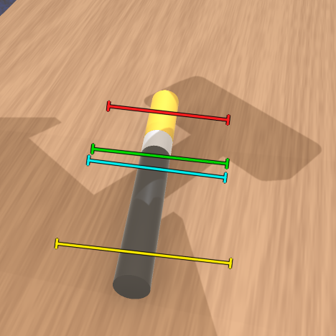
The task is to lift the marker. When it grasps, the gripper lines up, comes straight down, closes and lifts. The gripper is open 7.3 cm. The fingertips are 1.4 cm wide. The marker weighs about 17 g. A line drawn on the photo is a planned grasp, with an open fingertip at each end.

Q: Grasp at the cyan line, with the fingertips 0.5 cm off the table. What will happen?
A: It's held firmly, and lifts cleanly.
